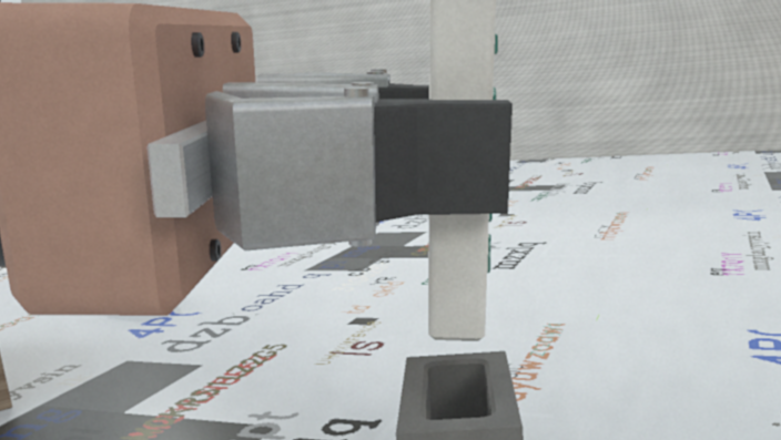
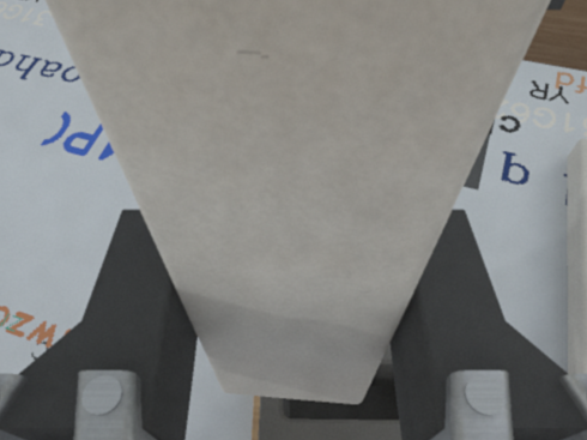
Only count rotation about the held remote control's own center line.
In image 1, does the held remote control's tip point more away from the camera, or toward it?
Away

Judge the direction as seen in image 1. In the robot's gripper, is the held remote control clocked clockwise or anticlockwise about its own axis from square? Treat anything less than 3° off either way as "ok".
Clockwise

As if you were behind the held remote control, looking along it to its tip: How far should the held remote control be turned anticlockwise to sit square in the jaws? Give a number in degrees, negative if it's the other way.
5

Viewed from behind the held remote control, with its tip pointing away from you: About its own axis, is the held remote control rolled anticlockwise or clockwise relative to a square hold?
Clockwise

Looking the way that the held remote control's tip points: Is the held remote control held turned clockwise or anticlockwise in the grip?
Clockwise

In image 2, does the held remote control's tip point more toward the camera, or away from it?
Away
